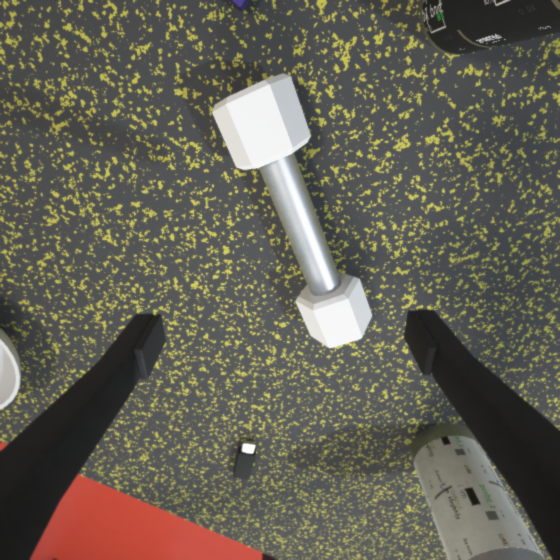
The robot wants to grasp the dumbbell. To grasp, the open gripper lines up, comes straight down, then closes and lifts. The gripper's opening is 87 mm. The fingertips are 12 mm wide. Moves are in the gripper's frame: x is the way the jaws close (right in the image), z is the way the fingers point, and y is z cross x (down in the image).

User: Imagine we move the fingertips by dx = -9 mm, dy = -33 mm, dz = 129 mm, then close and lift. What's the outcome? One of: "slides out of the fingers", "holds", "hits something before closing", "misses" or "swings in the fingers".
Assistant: slides out of the fingers

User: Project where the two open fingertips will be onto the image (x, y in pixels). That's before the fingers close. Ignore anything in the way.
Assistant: (200, 169) and (336, 167)

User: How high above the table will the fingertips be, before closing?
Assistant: 23 mm

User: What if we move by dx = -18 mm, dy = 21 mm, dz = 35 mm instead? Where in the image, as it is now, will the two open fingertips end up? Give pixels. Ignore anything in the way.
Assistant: (155, 323) and (338, 320)

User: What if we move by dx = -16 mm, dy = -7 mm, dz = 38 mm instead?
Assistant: (149, 266) and (344, 263)

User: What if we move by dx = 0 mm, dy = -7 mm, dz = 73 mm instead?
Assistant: (201, 239) and (364, 236)

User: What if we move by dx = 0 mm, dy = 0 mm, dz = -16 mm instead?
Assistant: (149, 355) and (420, 351)

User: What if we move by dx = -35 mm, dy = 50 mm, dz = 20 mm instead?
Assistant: (118, 393) and (302, 390)

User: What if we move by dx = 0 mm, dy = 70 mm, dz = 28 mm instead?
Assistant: (201, 409) and (370, 407)

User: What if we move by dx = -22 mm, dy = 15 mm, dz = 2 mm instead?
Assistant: (116, 358) and (341, 355)
